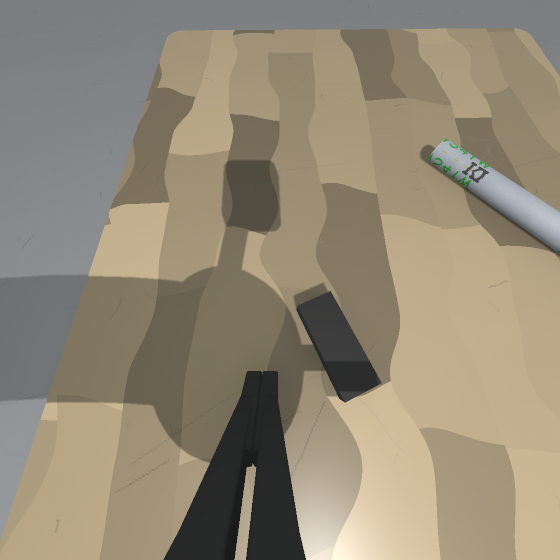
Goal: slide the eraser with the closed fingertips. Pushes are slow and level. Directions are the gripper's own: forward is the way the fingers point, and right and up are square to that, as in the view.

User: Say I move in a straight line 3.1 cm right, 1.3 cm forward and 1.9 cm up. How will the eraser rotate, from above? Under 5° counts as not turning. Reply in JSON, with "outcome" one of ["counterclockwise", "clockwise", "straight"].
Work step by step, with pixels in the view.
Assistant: The push goes from [262, 378] to [320, 332].
In the view, it goes mostly right.
The center of mass is at [334, 342].
The push's line passes above the center of mass.
Pushing right, above the center of mass, turns it clockwise.
Answer: {"outcome": "clockwise"}
